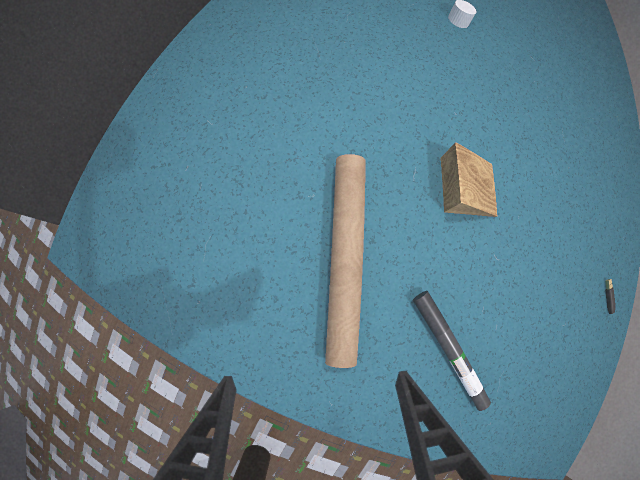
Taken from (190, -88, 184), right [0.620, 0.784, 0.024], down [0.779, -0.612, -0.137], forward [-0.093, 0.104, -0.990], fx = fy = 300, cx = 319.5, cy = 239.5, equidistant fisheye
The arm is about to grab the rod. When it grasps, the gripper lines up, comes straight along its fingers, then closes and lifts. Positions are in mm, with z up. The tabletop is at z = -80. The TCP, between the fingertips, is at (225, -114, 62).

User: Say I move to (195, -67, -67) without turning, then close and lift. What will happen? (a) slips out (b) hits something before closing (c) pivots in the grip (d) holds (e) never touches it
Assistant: d

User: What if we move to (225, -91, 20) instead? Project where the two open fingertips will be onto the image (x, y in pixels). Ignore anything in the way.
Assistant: (284, 335) and (407, 329)

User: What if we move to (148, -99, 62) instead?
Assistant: (160, 222) and (312, 216)

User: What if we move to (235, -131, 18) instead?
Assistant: (242, 388) and (363, 387)

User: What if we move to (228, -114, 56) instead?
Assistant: (242, 384) and (397, 379)

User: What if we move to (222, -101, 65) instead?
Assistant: (251, 364) and (418, 356)

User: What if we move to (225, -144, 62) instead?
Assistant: (186, 415) and (340, 421)

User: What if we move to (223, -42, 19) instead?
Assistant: (352, 278) and (463, 272)

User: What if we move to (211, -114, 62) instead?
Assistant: (213, 356) and (377, 355)
